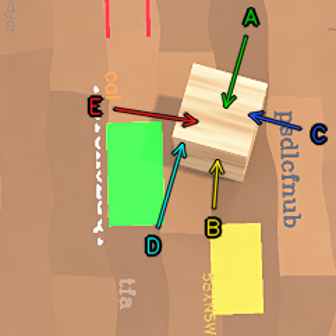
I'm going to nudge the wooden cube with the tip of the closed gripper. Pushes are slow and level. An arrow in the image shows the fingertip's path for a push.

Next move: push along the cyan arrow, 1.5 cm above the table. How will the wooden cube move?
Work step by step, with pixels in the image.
The push goes from [158, 227] to [182, 144].
In the image, it goes mostly up.
The center of mass is at [219, 126].
The push's line passes left of the center of mass.
Pushing up, left of the center of mass, turns it clockwise.
Answer: It slides, and turns clockwise by about 30° (seen from above).
